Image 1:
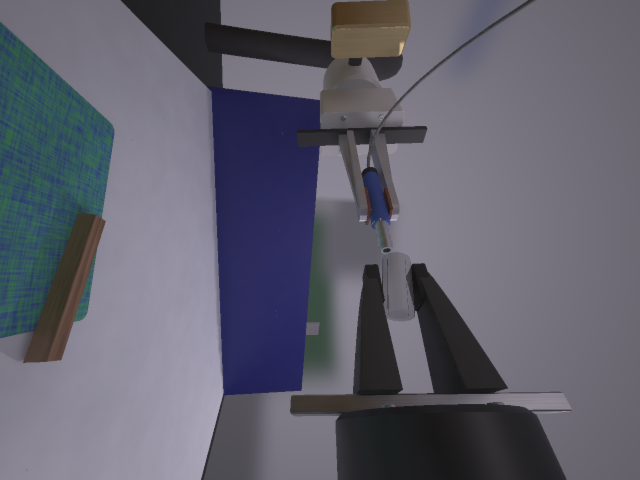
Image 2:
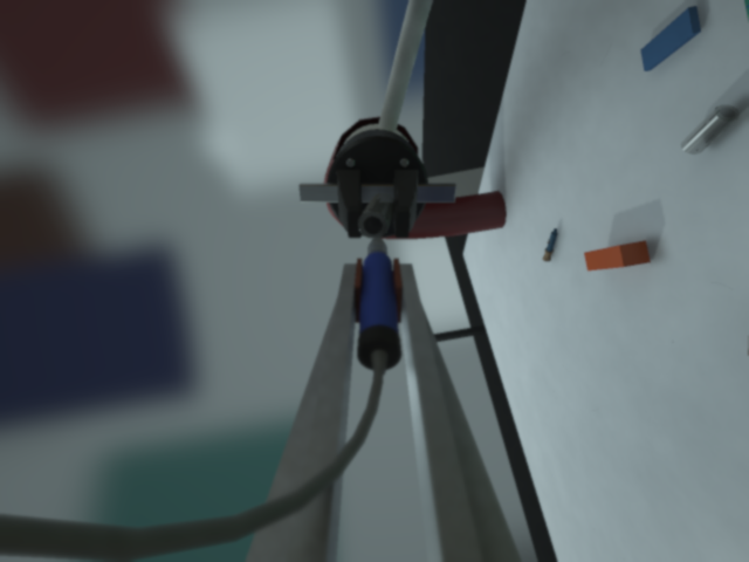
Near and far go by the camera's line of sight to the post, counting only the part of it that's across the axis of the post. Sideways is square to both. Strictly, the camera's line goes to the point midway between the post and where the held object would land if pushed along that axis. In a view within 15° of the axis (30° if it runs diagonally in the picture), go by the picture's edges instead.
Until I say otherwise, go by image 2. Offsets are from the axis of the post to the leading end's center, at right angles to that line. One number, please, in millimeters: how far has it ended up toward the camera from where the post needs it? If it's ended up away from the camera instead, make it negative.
+5.5 mm

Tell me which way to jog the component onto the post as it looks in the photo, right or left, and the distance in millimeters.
Right, 2.1 millimeters

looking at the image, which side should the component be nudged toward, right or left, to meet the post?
right

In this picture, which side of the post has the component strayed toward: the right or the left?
It has strayed toward the left.

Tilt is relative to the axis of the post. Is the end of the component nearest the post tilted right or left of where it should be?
left

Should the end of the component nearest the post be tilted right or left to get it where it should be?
right
